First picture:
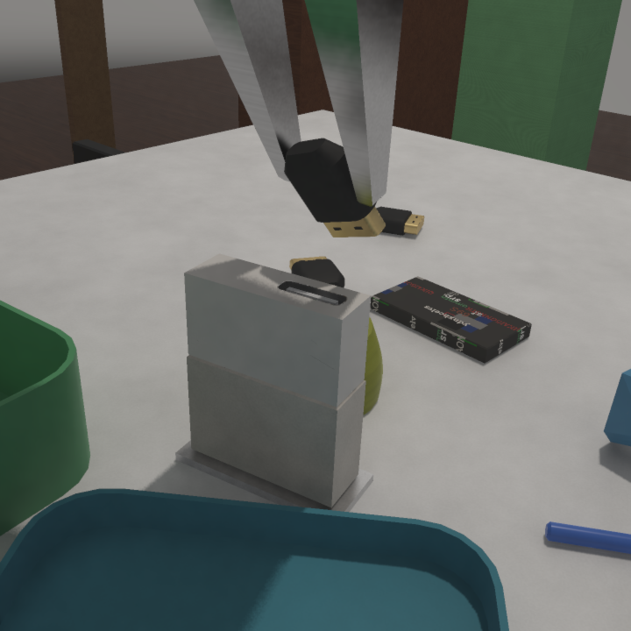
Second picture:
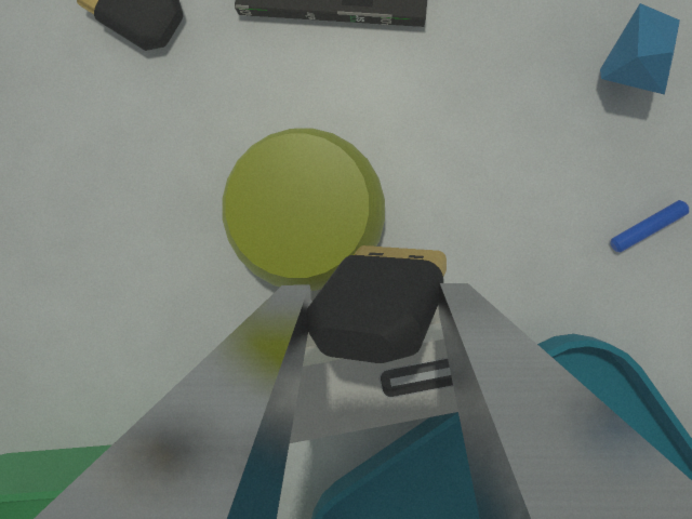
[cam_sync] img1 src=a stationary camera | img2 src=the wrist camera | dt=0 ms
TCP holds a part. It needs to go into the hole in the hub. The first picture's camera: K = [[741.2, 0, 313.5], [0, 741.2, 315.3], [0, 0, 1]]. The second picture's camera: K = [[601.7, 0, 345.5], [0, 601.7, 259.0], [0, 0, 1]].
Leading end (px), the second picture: [401, 259]
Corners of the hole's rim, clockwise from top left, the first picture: [275, 288], [287, 280], [349, 297], [338, 306]
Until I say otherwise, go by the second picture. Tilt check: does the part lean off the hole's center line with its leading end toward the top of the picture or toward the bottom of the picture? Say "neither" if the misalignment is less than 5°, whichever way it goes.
Up
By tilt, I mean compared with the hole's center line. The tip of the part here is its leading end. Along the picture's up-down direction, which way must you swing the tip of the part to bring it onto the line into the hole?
Downward
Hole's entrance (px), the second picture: [424, 376]
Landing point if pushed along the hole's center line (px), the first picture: [356, 259]
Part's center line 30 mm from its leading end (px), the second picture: [365, 323]
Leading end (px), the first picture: [358, 230]
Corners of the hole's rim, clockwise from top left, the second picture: [378, 371], [464, 355], [469, 382], [384, 398]
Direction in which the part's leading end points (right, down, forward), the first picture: [0.50, 0.68, 0.53]
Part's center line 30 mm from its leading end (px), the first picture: [317, 166]
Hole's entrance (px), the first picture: [312, 292]
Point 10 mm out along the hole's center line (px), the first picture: [313, 265]
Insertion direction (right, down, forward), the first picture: [-0.04, 0.88, 0.47]
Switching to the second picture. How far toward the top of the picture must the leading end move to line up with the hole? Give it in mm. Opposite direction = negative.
-33.2
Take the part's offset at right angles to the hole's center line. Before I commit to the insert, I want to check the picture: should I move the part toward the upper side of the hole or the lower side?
Move it toward the lower side in the picture.
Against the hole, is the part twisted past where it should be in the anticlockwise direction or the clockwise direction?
clockwise
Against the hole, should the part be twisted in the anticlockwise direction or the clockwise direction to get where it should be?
anticlockwise
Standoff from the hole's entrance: 11.4 mm
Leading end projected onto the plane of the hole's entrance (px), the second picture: [399, 259]
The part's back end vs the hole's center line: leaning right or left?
Left
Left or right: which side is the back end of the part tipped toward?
Left
